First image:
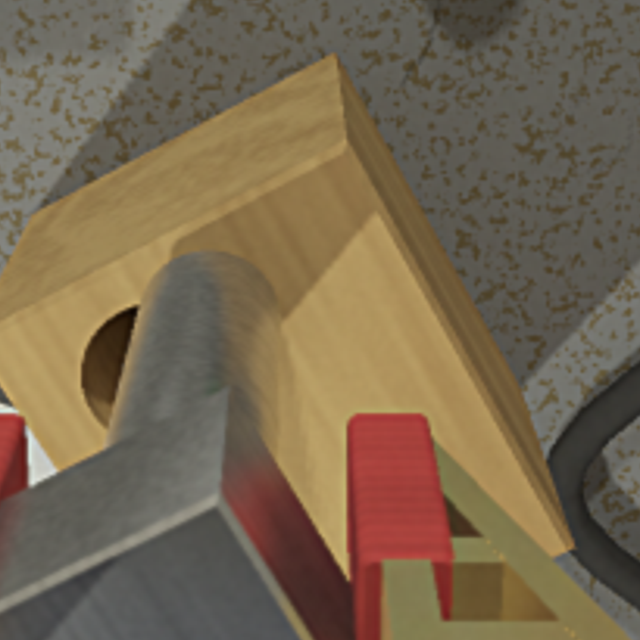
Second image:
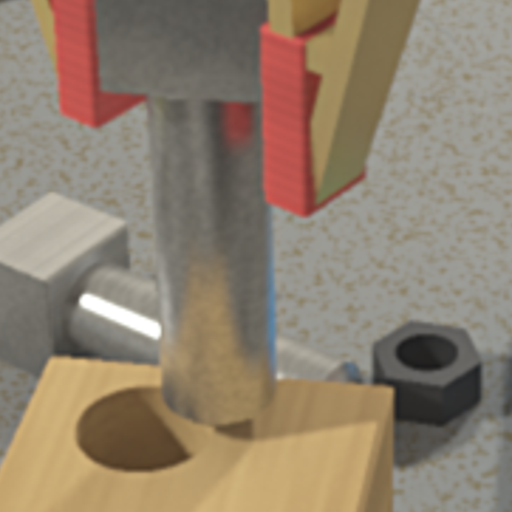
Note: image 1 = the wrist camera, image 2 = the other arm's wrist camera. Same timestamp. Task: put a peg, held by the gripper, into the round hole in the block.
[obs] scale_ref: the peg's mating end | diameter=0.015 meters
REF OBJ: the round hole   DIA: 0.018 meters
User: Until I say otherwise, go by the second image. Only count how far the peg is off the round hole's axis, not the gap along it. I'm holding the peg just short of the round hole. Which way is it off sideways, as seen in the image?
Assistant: Right.
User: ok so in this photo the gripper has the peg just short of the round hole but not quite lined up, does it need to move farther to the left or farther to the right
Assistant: farther to the left
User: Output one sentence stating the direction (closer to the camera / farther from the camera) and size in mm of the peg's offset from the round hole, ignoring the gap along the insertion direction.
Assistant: The peg is 3 mm farther from the camera.
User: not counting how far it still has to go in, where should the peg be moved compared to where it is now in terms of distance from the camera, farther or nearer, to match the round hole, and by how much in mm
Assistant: nearer, 3 mm
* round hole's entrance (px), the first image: (162, 377)
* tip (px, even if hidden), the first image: (210, 310)
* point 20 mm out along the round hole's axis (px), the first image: (146, 459)
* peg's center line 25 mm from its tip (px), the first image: (197, 408)
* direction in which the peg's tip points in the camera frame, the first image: [0.00, -0.31, 0.95]
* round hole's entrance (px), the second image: (144, 428)
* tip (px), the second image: (220, 400)
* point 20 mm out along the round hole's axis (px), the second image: (137, 300)
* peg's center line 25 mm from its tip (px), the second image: (213, 239)
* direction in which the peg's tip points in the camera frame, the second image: [-0.01, 0.88, 0.48]
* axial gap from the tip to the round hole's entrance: 2 mm
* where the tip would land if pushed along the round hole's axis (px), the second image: (220, 410)
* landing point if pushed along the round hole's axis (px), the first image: (211, 304)
